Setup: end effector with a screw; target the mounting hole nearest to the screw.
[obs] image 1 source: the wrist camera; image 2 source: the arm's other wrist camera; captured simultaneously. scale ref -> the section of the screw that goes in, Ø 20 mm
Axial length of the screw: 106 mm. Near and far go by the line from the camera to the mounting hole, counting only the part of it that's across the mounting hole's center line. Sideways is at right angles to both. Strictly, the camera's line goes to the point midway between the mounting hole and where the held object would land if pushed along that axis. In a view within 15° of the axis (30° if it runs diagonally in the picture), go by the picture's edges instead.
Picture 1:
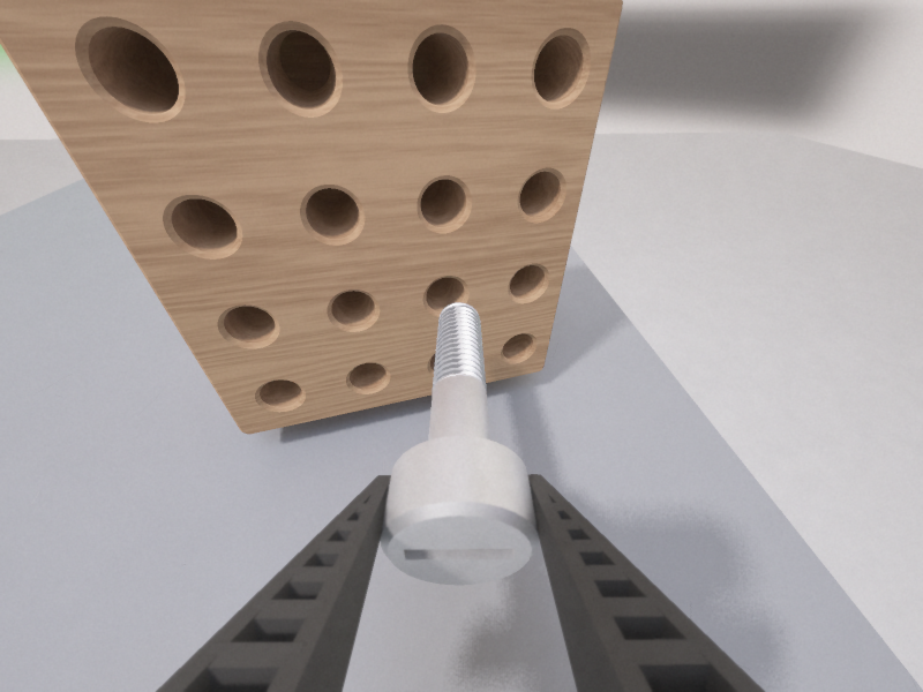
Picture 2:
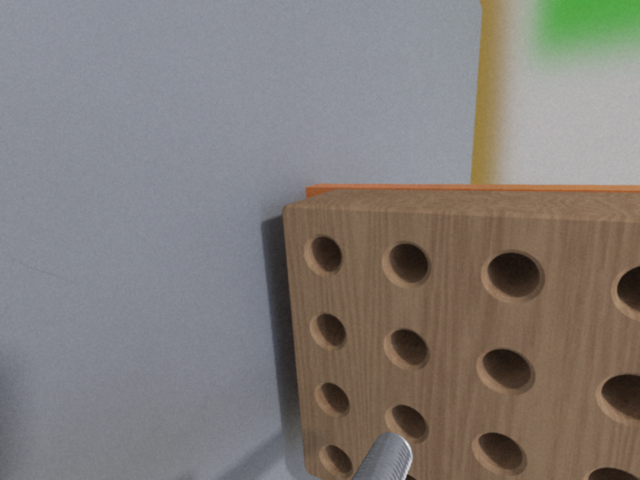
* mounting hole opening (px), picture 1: [446, 297]
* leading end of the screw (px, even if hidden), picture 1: [459, 319]
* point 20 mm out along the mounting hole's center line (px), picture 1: [457, 319]
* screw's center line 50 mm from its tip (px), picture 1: [459, 392]
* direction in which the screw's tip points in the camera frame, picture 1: [-0.01, -0.58, 0.81]
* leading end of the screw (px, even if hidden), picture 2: [393, 451]
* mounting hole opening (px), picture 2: [406, 424]
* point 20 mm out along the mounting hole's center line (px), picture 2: [394, 450]
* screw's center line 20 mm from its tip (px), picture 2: [382, 472]
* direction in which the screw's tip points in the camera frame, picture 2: [0.42, 0.03, 0.91]
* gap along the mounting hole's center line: 20 mm
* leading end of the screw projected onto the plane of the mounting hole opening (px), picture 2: [405, 424]
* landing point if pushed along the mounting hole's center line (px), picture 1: [448, 297]

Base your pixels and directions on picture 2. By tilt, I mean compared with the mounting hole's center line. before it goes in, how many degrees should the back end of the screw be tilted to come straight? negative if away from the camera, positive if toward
-17°

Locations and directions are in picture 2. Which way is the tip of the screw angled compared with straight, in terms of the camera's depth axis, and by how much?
Away from the camera, 17°

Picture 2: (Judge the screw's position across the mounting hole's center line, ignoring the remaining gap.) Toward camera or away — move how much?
1 mm toward the camera.

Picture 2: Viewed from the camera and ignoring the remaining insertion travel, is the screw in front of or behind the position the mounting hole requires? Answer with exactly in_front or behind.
behind

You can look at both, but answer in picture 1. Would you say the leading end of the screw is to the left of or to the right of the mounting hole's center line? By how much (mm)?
right, 1 mm

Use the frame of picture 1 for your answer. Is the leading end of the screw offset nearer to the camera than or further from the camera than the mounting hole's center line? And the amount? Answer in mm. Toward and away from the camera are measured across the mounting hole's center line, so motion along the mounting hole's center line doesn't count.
further, 1 mm

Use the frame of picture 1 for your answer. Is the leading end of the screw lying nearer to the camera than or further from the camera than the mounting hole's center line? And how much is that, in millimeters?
further, 1 mm
